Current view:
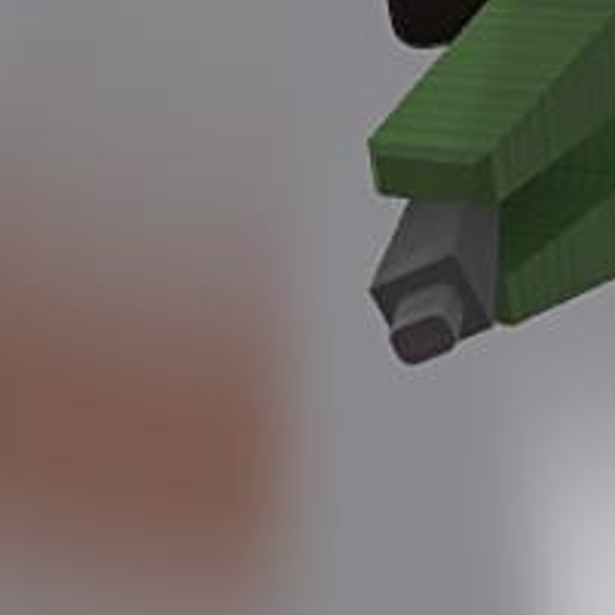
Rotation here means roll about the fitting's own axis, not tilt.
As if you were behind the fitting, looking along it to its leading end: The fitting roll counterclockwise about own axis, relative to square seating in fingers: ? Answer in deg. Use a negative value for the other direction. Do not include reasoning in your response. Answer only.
-19
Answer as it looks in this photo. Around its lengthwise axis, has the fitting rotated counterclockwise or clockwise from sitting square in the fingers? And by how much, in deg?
Counterclockwise, 19°
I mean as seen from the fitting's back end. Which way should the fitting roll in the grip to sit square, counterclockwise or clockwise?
Counterclockwise
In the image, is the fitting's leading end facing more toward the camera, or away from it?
Toward
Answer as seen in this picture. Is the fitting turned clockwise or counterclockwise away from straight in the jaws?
Counterclockwise
